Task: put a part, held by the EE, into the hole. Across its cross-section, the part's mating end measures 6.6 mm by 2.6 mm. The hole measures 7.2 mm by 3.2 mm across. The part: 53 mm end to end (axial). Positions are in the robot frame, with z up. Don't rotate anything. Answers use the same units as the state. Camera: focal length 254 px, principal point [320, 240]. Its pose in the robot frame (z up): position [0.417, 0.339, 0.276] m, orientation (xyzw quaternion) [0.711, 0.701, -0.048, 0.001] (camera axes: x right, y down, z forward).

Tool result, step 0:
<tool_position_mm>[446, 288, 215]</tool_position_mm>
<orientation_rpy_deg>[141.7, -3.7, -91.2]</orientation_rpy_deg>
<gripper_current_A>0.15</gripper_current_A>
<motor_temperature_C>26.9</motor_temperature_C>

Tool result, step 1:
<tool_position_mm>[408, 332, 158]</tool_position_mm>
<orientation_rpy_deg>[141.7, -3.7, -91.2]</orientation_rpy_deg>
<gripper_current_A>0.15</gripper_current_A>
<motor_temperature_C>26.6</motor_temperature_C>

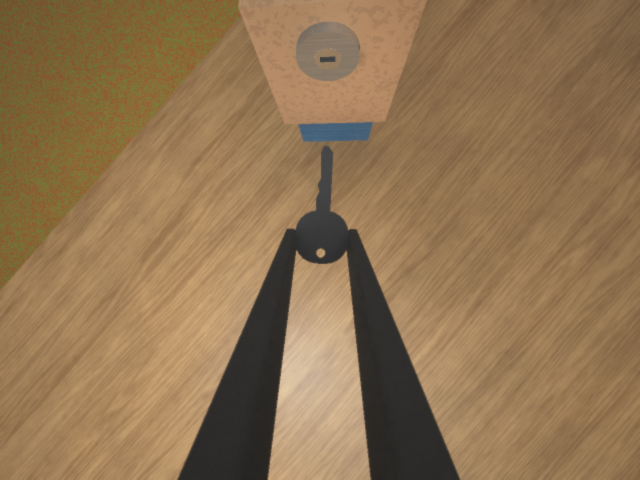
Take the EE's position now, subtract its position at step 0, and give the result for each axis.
[-38, 44, -57]
